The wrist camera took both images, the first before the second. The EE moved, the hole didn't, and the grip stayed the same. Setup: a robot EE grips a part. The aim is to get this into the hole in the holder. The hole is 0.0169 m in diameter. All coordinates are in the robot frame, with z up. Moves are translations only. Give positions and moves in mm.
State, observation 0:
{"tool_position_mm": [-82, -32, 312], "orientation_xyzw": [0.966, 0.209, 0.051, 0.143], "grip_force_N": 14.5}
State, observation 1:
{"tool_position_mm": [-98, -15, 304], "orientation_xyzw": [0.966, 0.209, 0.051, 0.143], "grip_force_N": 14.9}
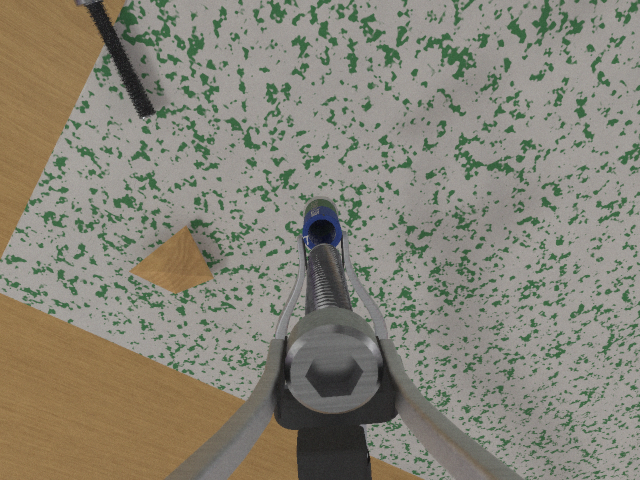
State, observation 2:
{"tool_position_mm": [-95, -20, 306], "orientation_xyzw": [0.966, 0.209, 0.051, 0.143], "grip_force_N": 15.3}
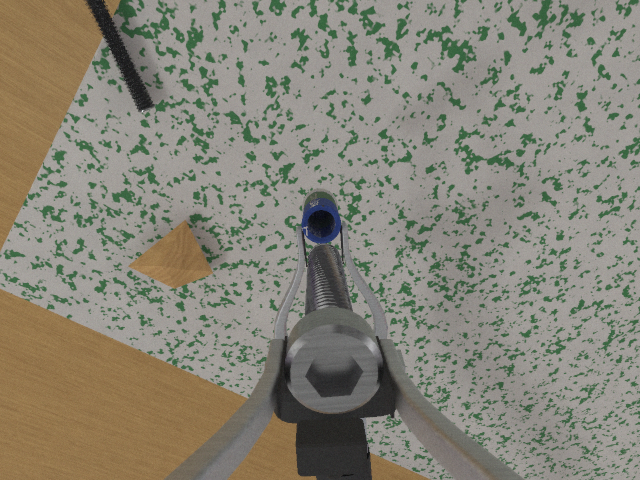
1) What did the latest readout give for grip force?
15.3 N

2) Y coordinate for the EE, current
-20

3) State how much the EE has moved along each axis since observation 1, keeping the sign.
[3, -5, 2]
